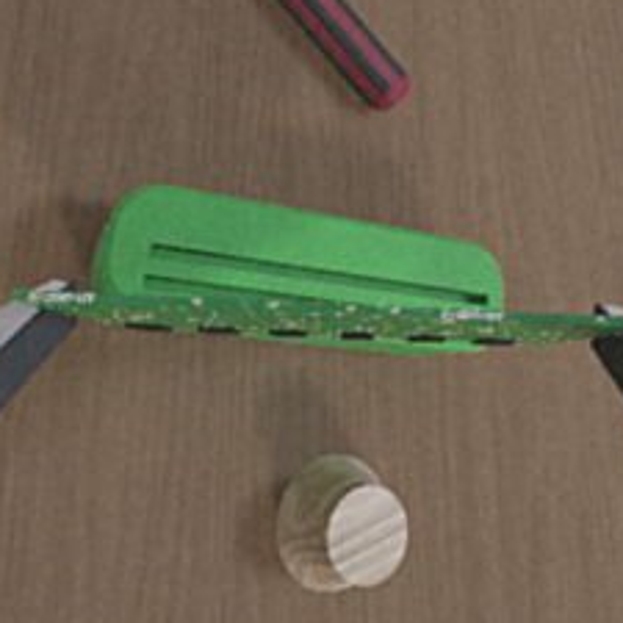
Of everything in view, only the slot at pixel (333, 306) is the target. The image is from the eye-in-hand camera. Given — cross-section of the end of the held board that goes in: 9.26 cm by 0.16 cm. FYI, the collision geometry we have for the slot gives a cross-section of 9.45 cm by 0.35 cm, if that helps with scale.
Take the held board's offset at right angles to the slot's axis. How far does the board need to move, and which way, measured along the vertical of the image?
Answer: 6.5 mm toward the top

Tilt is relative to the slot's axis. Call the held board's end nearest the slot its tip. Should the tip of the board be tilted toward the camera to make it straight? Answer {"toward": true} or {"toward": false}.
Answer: {"toward": true}

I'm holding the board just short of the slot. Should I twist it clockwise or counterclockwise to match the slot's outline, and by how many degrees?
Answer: Clockwise, 2 degrees.

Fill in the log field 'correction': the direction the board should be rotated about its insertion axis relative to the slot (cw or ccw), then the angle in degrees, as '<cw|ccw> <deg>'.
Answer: cw 2

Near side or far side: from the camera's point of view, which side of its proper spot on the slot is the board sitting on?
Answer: Near side

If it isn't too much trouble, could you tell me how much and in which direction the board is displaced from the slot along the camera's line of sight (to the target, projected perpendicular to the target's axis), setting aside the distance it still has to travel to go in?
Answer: 7.7 mm toward the camera
